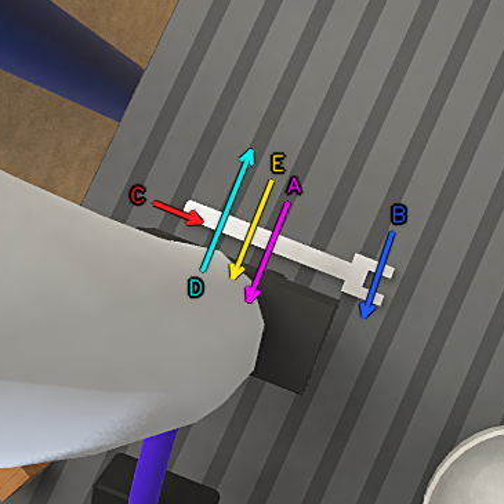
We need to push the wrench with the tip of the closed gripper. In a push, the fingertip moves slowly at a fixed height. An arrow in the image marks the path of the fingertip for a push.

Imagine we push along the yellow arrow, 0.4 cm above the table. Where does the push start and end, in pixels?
From (271, 181) to (233, 277)

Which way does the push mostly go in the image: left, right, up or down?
down

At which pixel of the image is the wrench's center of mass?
(295, 250)

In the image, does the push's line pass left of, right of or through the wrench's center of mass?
Left of it

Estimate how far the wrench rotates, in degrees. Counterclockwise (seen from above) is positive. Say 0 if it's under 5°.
36
